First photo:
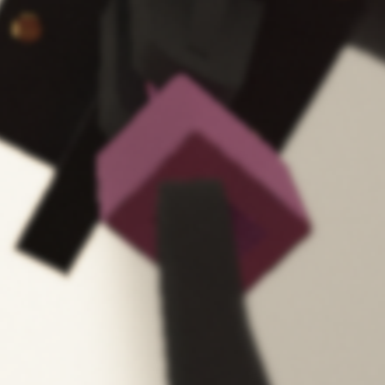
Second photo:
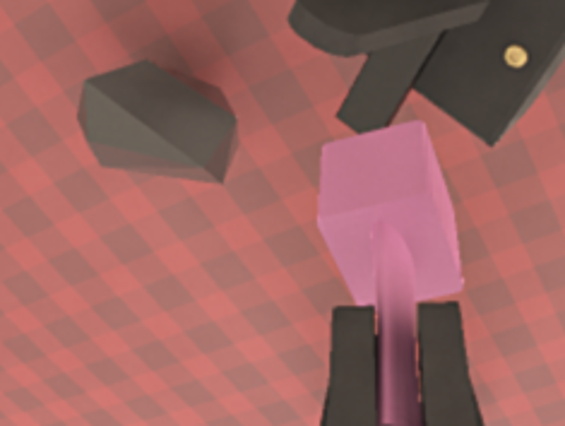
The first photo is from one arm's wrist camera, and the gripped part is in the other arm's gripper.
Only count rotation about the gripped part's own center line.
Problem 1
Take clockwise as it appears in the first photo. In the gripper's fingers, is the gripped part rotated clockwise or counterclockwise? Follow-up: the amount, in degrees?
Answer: Clockwise, 15 degrees
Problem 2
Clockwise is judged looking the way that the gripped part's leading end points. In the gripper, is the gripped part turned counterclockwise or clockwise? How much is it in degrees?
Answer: Counterclockwise, 15 degrees
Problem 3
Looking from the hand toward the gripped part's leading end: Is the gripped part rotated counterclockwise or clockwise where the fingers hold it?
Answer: Counterclockwise
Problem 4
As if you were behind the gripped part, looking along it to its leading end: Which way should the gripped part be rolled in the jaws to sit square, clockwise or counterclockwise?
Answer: Clockwise
